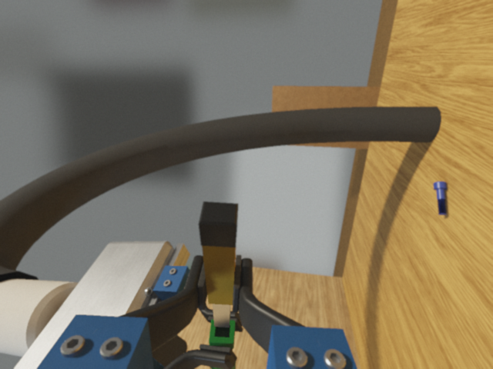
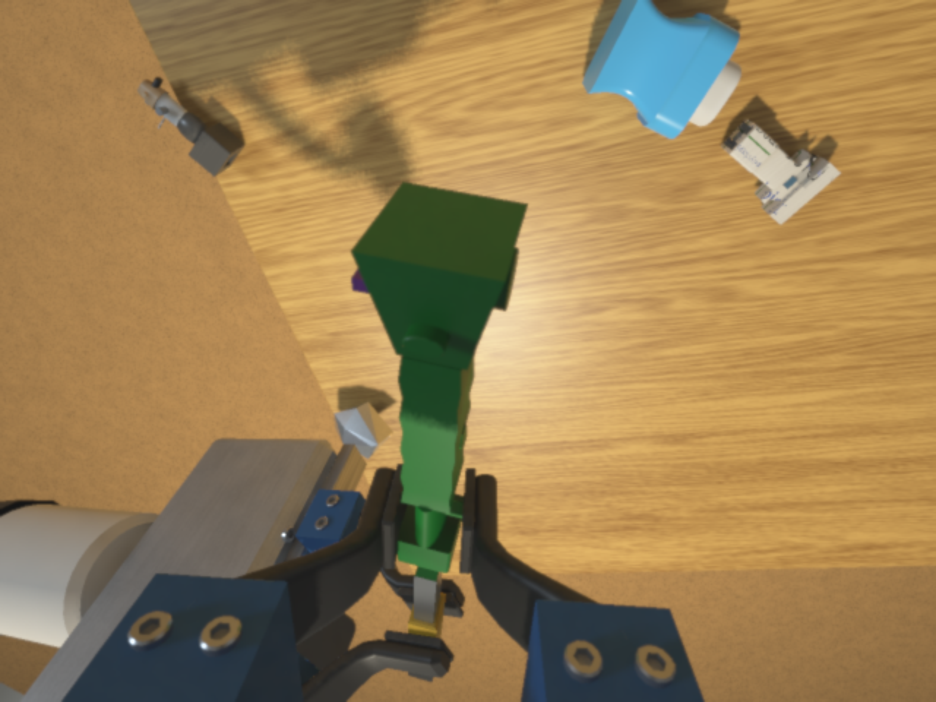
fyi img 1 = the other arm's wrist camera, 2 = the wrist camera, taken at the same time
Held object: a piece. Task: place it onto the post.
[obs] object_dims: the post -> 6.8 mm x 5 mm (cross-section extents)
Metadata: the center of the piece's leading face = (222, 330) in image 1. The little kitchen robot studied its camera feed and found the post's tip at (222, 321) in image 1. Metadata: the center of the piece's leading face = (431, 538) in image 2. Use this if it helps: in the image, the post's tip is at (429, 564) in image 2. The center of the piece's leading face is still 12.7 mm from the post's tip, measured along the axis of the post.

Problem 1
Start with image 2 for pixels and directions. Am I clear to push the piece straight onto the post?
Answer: Yes. It's lined up and straight, so push it straight on.
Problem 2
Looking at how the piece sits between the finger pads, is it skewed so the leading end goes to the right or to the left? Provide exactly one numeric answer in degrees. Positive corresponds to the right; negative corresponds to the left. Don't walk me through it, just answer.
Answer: -2
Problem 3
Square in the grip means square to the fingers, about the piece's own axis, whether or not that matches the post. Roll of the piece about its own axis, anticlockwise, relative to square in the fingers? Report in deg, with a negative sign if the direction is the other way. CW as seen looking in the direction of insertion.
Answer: -10
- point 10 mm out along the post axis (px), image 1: (222, 329)
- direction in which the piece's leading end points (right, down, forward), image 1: [0.05, -0.74, -0.68]
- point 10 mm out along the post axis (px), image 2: (430, 543)
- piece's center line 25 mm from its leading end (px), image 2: (434, 471)
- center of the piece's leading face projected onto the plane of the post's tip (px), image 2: (429, 565)
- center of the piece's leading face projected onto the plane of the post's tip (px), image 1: (222, 321)
